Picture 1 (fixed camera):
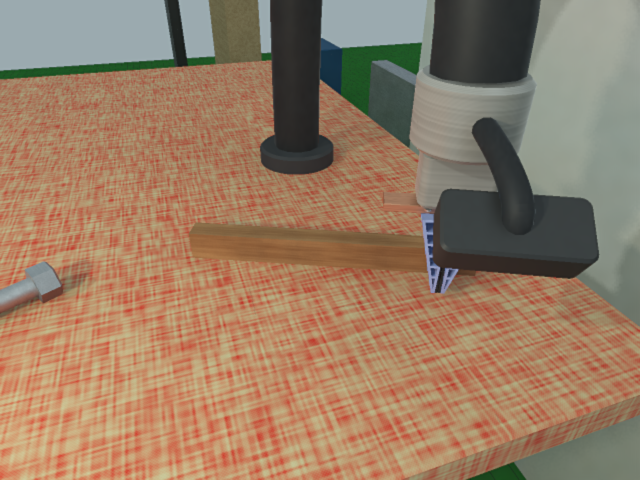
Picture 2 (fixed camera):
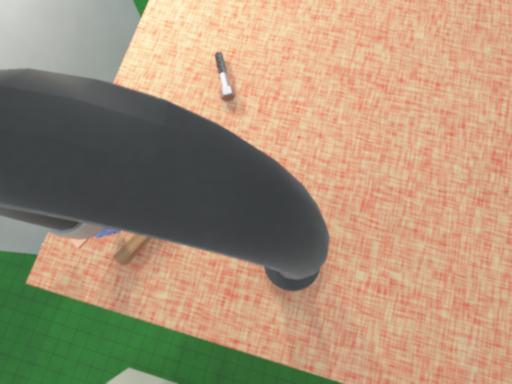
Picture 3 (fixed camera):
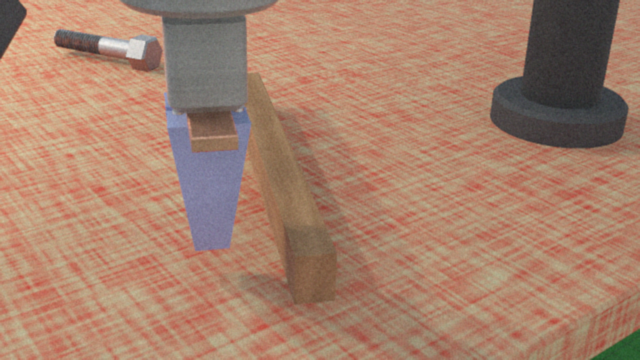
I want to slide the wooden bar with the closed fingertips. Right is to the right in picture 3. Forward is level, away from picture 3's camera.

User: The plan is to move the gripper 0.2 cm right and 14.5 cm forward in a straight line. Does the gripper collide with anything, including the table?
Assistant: Yes.
